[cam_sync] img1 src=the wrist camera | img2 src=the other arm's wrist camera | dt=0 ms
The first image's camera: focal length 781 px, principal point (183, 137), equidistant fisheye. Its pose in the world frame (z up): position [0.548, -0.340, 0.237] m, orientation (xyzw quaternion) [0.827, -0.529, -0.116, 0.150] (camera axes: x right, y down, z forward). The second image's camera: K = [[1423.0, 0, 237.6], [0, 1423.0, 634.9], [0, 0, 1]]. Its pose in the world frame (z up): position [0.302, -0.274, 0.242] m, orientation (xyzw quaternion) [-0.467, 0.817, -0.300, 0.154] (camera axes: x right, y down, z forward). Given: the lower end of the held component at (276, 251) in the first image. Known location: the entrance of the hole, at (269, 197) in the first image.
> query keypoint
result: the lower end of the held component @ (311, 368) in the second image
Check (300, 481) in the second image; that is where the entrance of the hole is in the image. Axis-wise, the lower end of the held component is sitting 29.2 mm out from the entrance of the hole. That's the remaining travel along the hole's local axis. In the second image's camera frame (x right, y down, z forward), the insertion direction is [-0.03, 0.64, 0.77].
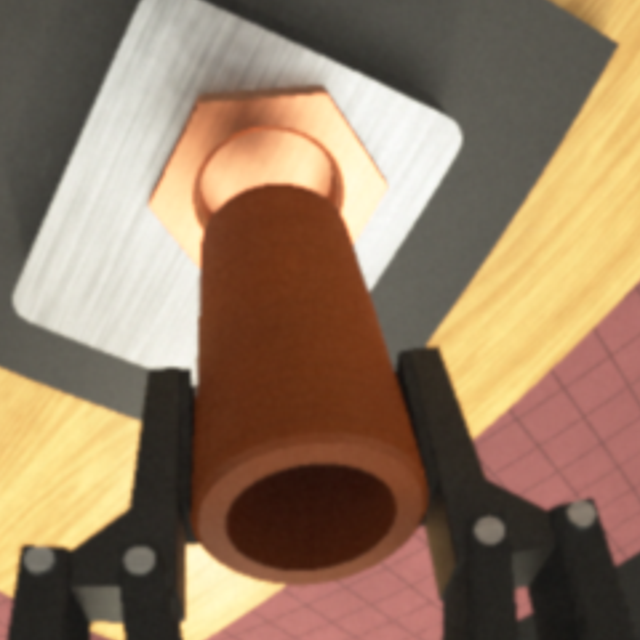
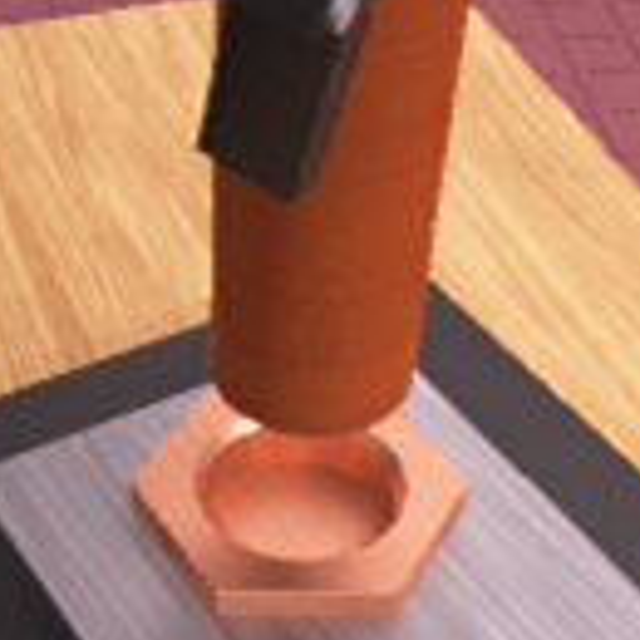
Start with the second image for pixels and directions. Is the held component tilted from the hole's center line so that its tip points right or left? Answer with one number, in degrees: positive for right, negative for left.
0
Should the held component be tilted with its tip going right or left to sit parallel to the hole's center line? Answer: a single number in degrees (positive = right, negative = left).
0
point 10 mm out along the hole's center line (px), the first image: (271, 214)
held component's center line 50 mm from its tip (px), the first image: (293, 380)
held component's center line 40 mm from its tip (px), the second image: (326, 175)
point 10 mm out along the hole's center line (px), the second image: (303, 444)
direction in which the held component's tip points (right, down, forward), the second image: [-0.02, 0.64, 0.77]
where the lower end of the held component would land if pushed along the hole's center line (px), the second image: (301, 482)
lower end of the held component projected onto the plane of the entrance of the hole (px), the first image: (268, 198)
